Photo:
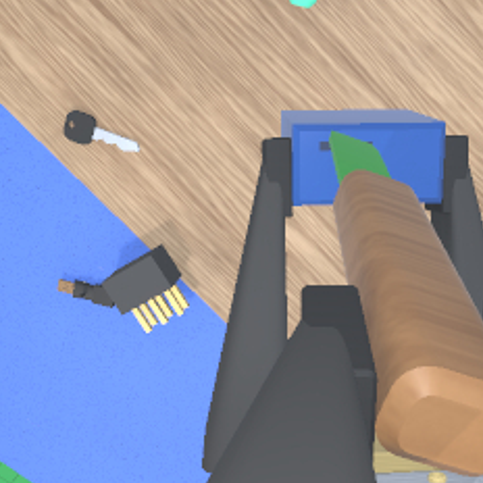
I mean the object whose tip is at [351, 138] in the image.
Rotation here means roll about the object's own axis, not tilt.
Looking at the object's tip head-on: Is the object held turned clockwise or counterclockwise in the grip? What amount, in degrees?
19.6° counterclockwise

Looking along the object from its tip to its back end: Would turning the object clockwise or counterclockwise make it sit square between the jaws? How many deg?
19.6° clockwise

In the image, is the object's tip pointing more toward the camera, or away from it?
away

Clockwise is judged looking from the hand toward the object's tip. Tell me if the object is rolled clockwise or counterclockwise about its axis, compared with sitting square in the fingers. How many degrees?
19.6° clockwise
